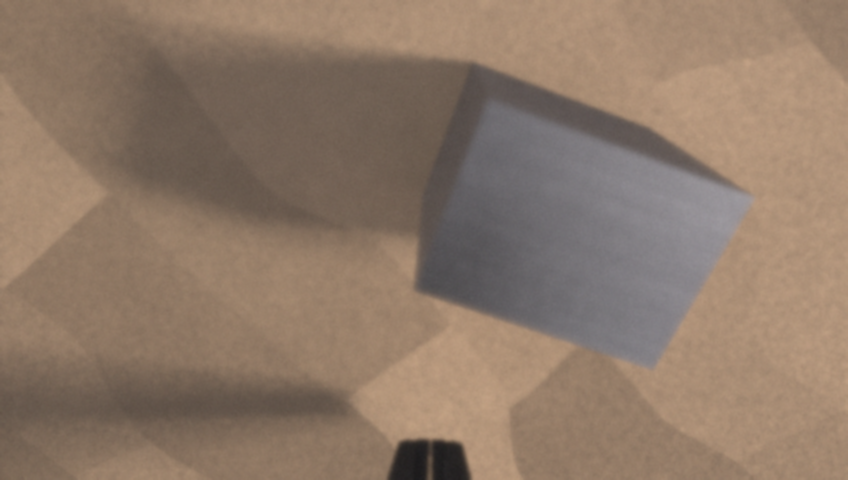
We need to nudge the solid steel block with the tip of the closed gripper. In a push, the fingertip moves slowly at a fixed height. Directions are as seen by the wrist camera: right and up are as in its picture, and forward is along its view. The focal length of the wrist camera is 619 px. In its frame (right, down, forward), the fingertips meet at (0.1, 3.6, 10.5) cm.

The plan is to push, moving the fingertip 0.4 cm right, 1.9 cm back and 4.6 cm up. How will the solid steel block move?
It slides, and turns clockwise by about 40° (seen from above).

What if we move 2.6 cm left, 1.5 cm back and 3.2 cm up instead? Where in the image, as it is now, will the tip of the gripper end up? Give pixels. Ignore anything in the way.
(250, 267)

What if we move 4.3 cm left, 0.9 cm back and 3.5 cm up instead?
(154, 246)
